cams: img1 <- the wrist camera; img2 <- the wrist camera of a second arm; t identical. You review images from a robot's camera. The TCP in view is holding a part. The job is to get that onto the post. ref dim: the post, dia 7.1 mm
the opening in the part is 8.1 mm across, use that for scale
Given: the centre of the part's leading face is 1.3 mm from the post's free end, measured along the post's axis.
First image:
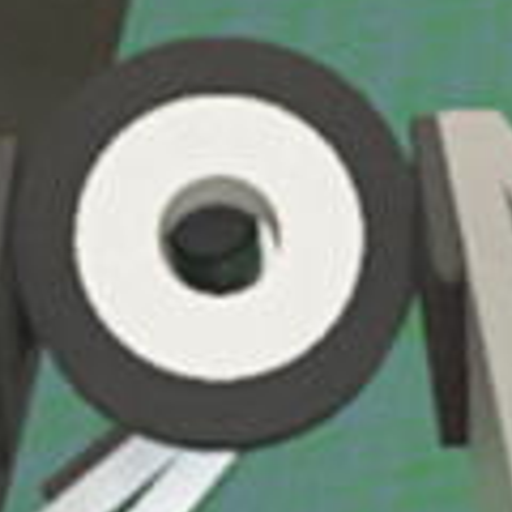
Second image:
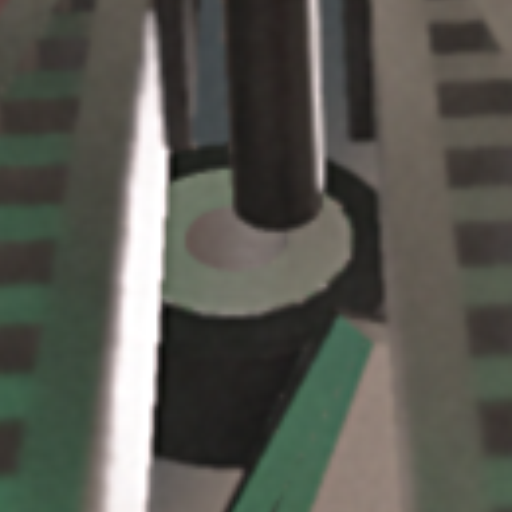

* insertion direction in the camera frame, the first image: [0.03, 0.20, 0.98]
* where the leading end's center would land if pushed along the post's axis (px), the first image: (219, 264)
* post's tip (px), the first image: (208, 212)

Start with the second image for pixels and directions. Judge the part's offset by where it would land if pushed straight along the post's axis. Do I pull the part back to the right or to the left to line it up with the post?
right

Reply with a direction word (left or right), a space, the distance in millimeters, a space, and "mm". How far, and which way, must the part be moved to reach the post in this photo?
right 3.4 mm
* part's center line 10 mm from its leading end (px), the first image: (219, 239)

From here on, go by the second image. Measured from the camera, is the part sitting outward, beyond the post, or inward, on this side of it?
Inward

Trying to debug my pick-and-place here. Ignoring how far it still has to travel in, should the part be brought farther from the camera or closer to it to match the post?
Farther
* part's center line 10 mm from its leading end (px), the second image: (239, 337)
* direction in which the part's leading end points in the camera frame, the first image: [-0.01, 0.20, 0.98]

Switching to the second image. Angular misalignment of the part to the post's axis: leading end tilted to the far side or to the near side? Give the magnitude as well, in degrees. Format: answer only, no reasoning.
near side, 1.7°

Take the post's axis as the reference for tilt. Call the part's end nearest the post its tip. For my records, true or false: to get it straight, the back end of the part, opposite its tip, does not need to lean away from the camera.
True
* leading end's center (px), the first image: (218, 261)
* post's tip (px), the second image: (278, 209)
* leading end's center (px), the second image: (236, 237)
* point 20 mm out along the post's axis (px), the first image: (196, 161)
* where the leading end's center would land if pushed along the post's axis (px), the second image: (235, 223)
